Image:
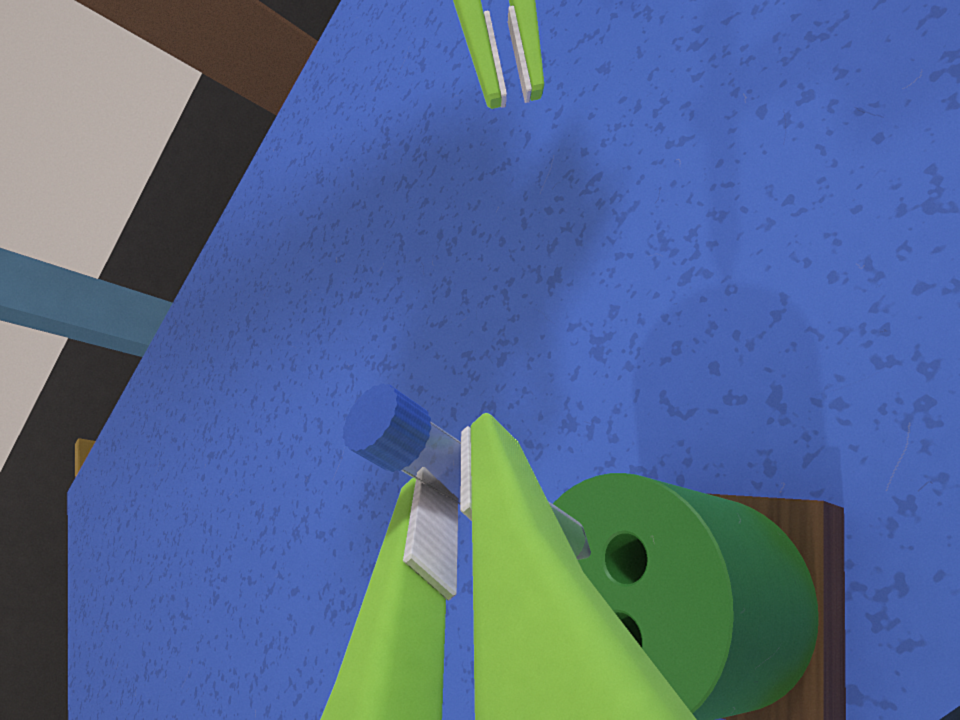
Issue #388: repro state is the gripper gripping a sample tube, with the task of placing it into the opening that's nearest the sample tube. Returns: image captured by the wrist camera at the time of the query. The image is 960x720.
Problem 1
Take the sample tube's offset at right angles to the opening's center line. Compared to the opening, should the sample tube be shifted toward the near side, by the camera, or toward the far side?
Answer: Toward the far side, 1.9 mm.

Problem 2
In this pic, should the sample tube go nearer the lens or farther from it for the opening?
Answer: Farther

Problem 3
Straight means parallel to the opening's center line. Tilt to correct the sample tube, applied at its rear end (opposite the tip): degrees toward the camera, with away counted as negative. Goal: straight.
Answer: -3°

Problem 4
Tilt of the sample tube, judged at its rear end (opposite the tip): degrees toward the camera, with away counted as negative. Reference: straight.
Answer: 3°

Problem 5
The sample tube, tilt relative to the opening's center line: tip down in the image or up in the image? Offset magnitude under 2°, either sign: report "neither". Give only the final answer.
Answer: down

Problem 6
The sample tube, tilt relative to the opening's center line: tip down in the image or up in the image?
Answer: down

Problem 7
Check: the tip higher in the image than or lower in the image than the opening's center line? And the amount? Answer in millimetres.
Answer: higher, 0.3 mm

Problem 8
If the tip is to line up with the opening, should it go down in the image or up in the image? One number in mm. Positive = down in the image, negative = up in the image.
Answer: 0.3
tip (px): (586, 552)
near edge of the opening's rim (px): (646, 560)
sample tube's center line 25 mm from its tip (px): (532, 519)
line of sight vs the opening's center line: 32°
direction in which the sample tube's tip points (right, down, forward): [0.61, 0.50, 0.62]
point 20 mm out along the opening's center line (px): (582, 553)
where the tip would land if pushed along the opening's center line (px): (630, 557)
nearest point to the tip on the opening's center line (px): (580, 553)
